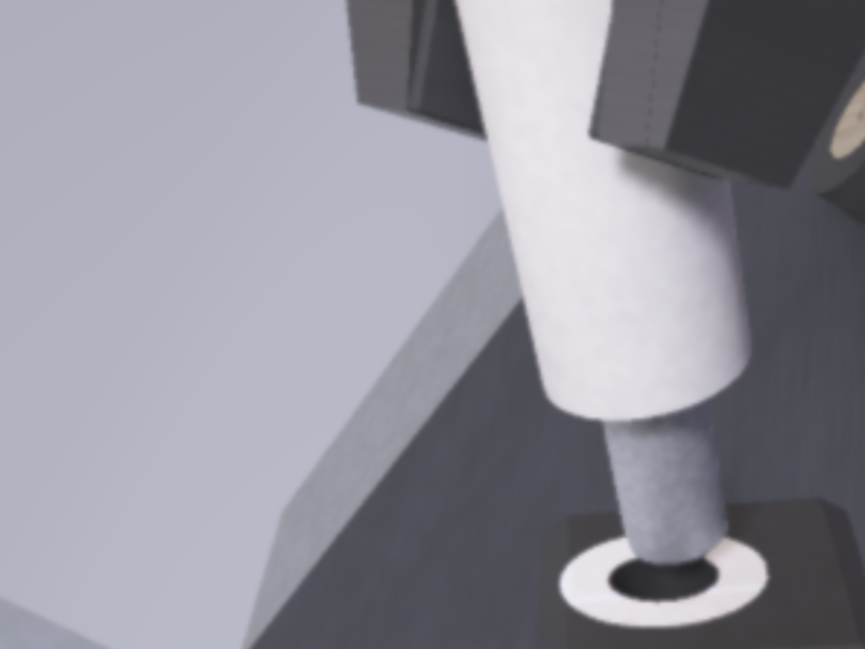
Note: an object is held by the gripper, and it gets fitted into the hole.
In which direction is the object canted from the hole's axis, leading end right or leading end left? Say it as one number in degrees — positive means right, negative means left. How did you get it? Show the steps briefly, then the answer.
Leading end at (679, 546)
20 mm back along its center line: (615, 188)
If it were straight, that would be at (662, 162)
The difference has a component of 48.1 px left
At about 21.17 px/mm, that's 48.1 / 21.17 = 2.3 mm
Its tail end leans asin(2.3 / 20) = 7° that way, so its leading end points right
So: +7

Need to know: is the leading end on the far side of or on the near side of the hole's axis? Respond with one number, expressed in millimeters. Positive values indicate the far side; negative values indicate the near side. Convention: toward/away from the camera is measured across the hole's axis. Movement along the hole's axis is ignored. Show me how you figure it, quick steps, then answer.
Leading end at (679, 546), hole at (663, 577)
Gap along the axis ≈ 0.5 mm
Pushed straight in, it lands at (680, 554)
Its miss has a component of 21.9 px to the far side
Scale that way ≈ 8.19 px/mm
Offset = 21.9 / 8.19 = 2.7 mm
So: +2.7

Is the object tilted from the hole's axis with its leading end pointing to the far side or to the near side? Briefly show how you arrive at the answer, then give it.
If it were straight, the object would be seen about 65° from end-on
It's seen about 57° from end-on
Its tail end leans 65 - 57 = 8° to the near side, so its leading end points to the far side
So: far side
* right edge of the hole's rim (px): (720, 574)
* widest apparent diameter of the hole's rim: 113 px
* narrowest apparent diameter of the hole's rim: 51 px
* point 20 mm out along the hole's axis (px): (643, 189)
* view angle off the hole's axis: 64°
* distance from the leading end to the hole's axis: 2.8 mm
